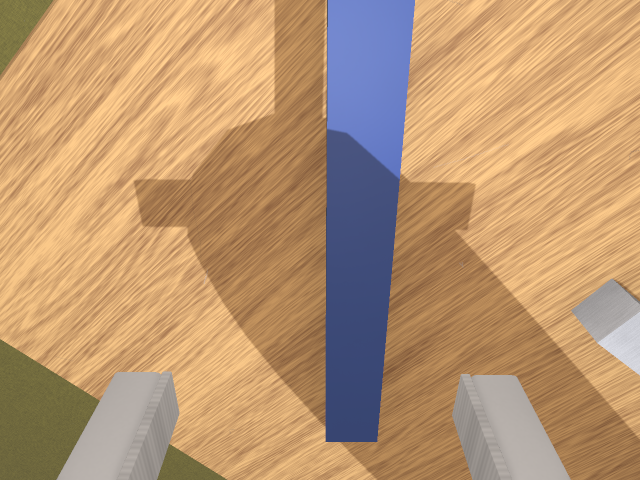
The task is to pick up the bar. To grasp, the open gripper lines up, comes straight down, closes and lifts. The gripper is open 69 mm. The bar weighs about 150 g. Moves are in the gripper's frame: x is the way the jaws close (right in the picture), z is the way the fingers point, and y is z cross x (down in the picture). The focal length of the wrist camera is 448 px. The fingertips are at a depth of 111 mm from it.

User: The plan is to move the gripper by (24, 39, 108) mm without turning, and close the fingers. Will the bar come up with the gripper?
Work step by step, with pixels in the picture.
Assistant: Open fingertips: (296, 283) and (434, 284)
Their height above the table: 28 mm
Way in: clear.
Between the pads: nothing. They close 9 mm short of it.
Answer: No
